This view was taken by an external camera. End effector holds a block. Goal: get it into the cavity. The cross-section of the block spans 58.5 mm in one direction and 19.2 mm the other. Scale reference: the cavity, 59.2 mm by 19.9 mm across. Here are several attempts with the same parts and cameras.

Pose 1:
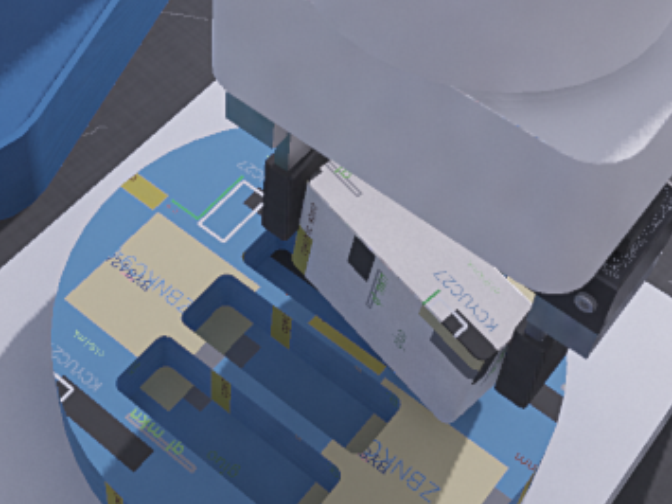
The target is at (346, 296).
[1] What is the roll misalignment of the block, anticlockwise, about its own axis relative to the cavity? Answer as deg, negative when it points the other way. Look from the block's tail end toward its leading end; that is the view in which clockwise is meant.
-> -9
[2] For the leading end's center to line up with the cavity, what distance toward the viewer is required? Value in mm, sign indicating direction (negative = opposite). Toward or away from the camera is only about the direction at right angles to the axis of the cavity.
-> -7.6
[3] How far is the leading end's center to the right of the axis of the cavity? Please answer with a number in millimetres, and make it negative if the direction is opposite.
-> 12.4
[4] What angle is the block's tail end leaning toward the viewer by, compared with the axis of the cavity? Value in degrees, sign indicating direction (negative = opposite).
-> 8
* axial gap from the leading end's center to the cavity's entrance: 6.2 mm

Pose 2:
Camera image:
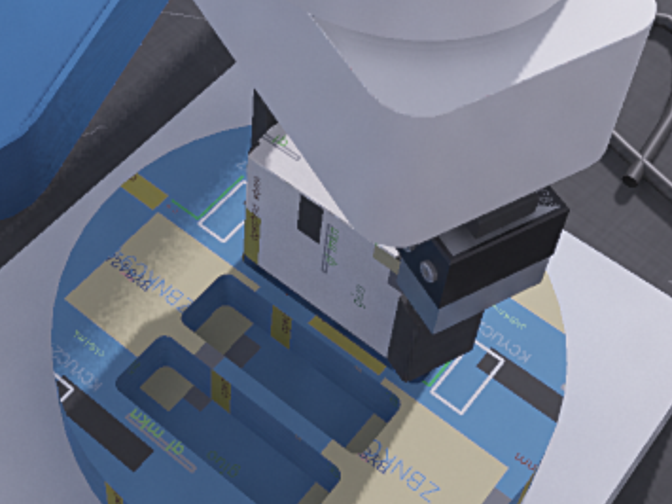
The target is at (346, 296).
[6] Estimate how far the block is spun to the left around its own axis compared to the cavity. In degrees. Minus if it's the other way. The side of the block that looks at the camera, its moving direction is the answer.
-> 0
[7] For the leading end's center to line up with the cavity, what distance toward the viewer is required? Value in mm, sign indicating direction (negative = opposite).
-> 0.1
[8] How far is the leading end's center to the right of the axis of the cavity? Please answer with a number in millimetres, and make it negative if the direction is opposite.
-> -0.1
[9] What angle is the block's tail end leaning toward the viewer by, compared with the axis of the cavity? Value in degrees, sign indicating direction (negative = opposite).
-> 0
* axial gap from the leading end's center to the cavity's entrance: 2.8 mm

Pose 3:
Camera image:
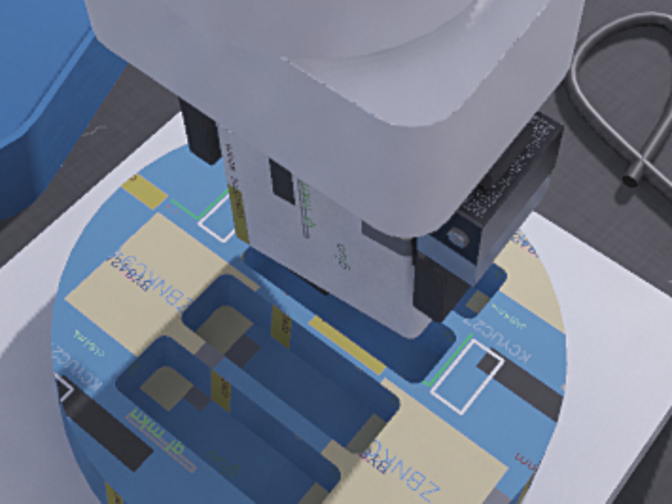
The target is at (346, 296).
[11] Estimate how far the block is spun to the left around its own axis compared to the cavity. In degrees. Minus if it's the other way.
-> 0
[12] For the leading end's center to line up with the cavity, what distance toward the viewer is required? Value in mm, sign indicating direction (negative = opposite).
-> 1.3
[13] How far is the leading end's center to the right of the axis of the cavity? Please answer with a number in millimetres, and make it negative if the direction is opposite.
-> -2.8
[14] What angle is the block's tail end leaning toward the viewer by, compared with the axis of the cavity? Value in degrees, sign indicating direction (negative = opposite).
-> -4
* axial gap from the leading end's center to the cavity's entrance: 13.5 mm

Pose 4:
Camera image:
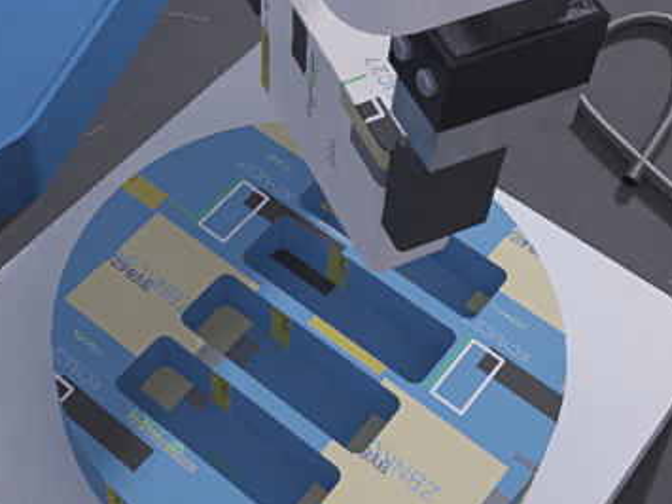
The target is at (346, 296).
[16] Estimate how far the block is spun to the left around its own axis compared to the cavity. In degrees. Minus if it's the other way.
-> 27
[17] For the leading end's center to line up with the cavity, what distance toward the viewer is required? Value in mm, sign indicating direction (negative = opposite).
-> -7.3
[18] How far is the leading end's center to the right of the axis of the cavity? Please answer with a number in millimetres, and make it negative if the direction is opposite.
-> -4.1
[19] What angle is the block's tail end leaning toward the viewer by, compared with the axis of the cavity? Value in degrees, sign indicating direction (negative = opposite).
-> 2
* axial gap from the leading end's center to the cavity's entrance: 68.5 mm

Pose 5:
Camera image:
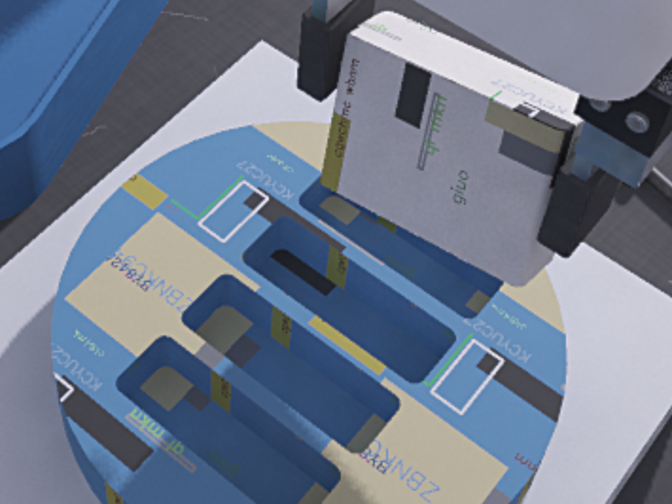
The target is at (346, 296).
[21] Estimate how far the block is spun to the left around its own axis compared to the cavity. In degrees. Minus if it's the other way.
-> 0
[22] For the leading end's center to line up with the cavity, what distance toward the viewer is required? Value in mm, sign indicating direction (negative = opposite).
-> 6.1
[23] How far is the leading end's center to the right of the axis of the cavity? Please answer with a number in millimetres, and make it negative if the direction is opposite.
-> 17.9
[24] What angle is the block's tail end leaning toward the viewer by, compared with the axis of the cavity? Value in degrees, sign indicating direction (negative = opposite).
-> -20
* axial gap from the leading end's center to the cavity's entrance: 33.4 mm

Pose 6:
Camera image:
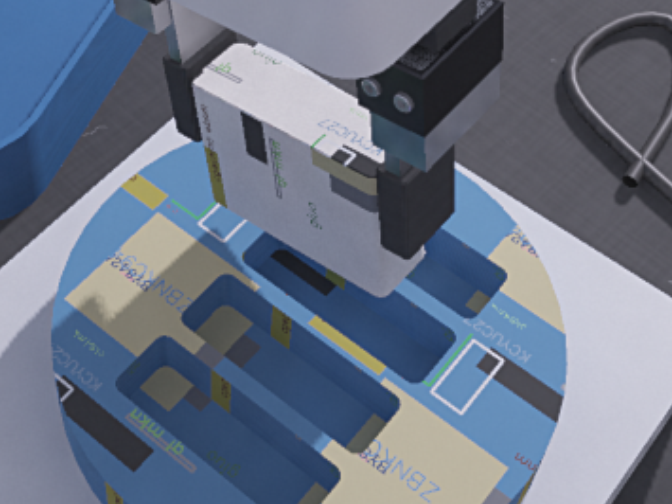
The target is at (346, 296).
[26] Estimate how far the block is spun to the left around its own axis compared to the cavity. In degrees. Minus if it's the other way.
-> 1
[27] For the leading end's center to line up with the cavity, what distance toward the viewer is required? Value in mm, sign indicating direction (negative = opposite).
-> 10.4
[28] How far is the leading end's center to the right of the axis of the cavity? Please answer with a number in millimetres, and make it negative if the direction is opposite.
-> -10.6
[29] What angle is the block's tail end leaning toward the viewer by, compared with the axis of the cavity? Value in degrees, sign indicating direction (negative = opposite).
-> -6
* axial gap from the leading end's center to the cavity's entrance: 15.3 mm

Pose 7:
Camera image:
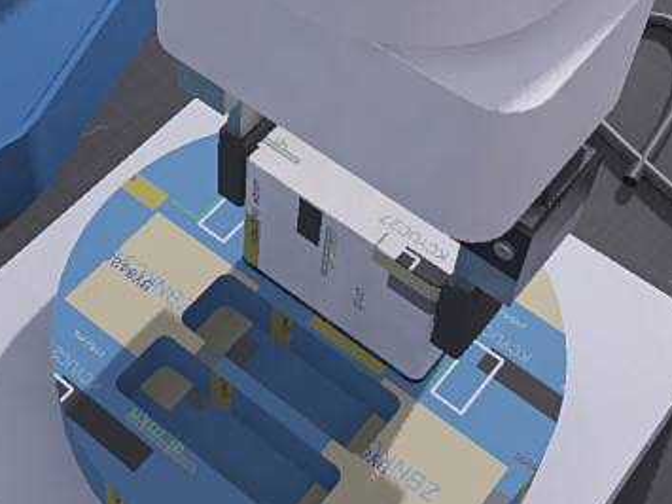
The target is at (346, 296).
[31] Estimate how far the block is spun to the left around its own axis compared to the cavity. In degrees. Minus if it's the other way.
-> 0
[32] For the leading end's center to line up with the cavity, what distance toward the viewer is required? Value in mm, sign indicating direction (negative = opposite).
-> 0.0
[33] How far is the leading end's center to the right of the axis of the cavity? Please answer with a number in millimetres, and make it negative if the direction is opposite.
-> 0.0
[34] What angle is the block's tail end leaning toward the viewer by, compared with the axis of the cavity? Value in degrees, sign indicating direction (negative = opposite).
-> 0
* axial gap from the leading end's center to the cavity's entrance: 1.5 mm

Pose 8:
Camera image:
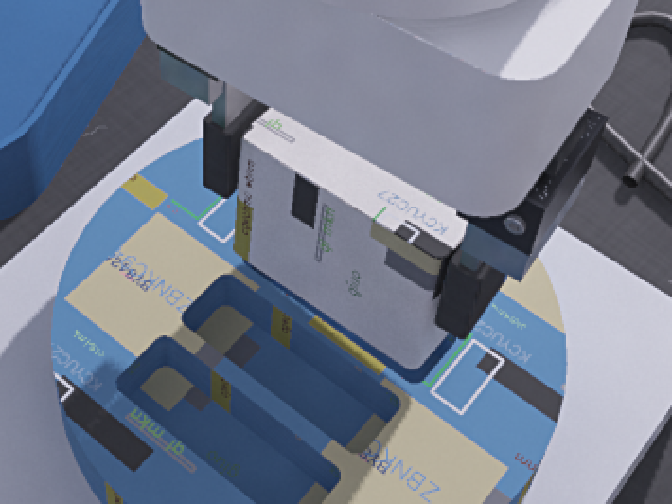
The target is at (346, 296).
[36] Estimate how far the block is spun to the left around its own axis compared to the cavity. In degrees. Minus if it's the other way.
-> -1
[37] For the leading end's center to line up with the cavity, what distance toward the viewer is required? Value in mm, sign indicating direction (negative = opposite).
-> -3.4
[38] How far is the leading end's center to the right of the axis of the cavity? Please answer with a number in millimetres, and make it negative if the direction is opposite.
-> -2.1
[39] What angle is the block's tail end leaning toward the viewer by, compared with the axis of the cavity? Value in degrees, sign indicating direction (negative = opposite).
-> -6
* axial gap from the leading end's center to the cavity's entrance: 9.3 mm
